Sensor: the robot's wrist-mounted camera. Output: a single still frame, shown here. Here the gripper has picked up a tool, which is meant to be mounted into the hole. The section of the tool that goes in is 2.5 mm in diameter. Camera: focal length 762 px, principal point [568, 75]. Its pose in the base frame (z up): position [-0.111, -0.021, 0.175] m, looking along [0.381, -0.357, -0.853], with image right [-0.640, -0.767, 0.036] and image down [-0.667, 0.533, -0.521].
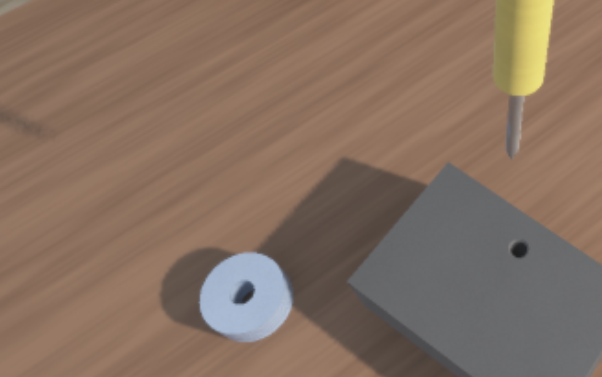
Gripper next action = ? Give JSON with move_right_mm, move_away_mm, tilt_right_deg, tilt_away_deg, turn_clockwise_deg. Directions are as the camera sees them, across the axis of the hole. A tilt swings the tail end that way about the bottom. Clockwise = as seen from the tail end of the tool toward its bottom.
{"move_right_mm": 0.3, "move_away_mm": 4.1, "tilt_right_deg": -4, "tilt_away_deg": -5, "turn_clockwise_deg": 0}
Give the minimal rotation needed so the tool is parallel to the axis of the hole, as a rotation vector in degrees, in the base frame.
[-6, -1, 0]
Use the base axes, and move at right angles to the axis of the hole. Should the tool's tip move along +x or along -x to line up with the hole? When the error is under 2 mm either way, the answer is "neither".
+x
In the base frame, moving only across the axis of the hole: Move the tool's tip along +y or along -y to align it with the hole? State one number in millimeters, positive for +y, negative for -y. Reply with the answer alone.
-3
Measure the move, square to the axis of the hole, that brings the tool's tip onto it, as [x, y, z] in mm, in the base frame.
[3.2, -2.6, 0.0]
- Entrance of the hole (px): [518, 248]
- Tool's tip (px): [511, 158]
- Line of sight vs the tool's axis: 30°
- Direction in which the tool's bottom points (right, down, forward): [-0.10, 0.59, 0.80]
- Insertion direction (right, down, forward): [-0.04, 0.52, 0.85]
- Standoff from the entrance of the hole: 64 mm
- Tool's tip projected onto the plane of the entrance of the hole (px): [518, 264]
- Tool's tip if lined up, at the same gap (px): [511, 138]
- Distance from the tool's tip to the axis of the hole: 4 mm
